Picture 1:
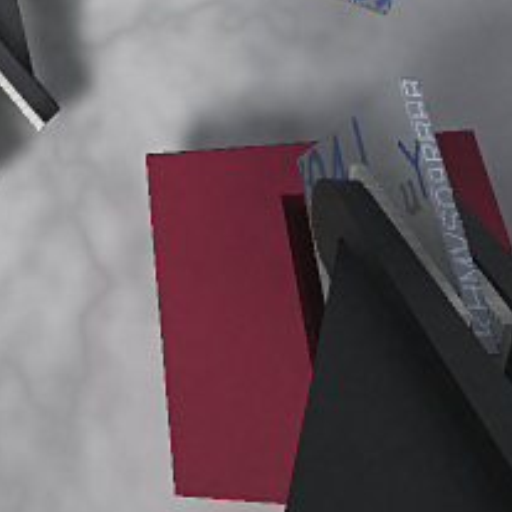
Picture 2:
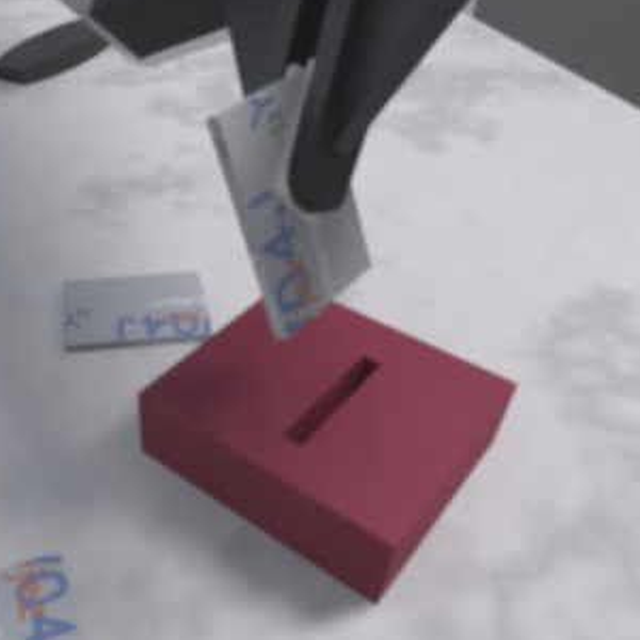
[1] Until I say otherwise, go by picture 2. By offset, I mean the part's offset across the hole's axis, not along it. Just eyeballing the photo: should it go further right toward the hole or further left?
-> It should go further right.
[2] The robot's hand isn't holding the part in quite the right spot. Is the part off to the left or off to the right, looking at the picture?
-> It's off to the left.
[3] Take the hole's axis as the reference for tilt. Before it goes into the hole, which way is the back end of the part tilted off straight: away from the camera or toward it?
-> The back end is tilted 11° away from the camera.
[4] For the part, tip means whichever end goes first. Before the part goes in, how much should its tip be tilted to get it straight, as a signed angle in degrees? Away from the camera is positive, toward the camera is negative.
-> +11°
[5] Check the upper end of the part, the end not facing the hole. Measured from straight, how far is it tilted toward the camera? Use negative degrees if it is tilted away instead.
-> -11°
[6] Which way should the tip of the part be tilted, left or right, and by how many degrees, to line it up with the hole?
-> Left, 22 degrees
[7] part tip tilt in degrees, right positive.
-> 22
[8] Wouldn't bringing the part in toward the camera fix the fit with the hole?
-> Yes
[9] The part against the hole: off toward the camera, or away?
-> away
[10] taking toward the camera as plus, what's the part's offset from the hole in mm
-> -0.9 mm
